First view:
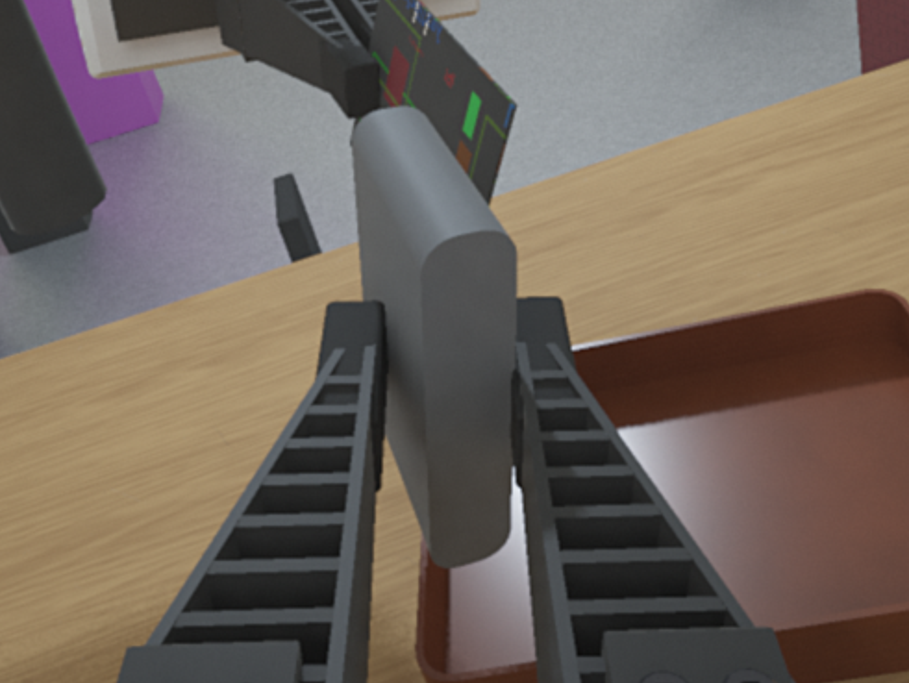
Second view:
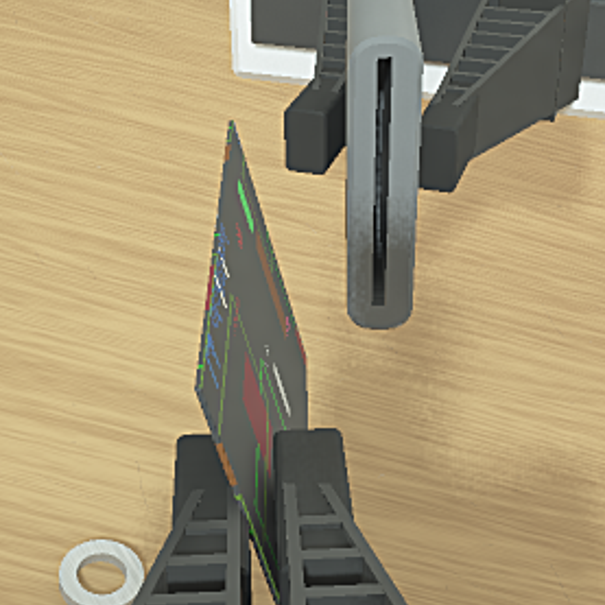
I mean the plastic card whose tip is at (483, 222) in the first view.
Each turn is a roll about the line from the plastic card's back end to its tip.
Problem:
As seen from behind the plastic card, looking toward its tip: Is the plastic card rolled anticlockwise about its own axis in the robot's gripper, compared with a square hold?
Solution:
yes
